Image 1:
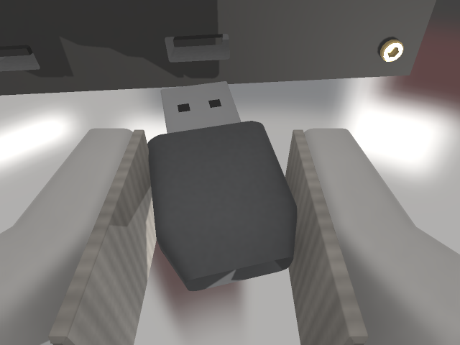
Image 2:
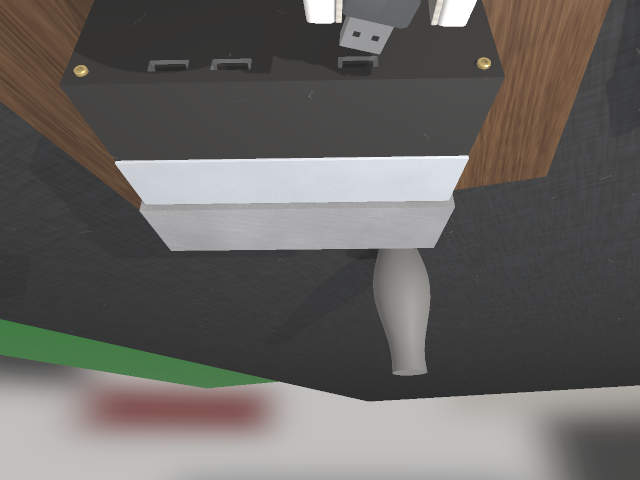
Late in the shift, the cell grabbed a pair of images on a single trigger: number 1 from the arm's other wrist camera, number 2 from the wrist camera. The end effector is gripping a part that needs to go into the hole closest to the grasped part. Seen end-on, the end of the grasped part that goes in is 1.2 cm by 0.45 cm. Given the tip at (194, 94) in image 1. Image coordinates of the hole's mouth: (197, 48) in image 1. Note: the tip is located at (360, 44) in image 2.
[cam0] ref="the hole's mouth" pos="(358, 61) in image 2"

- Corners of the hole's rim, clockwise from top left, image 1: (164, 37), (228, 33), (229, 59), (169, 62)
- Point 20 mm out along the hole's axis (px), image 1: (186, 96)
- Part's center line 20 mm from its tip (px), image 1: (217, 182)
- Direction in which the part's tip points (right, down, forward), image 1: [-0.23, -0.79, 0.56]
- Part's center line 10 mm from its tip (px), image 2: (371, 17)
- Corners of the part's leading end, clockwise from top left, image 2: (340, 32), (380, 41), (379, 55), (339, 46)
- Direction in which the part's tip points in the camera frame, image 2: [-0.21, 0.23, 0.95]
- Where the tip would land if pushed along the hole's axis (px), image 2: (357, 72)
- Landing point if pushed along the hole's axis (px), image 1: (199, 72)
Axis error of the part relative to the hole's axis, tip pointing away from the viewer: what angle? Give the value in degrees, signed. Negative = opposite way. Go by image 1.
-9
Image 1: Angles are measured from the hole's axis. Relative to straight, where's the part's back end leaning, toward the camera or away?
It's leaning away from the camera.
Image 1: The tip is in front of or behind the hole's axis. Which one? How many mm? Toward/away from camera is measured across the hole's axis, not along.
5 mm behind
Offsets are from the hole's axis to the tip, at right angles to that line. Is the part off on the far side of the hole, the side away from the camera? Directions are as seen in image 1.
Yes
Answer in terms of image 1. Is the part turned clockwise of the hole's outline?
Yes.
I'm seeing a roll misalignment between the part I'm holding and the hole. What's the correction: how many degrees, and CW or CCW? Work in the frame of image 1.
3° CCW
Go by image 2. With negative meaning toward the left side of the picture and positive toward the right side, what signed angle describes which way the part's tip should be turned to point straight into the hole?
+14°
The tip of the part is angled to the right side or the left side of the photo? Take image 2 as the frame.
It is angled to the left side.
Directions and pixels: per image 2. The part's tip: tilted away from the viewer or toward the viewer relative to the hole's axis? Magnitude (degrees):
12° away
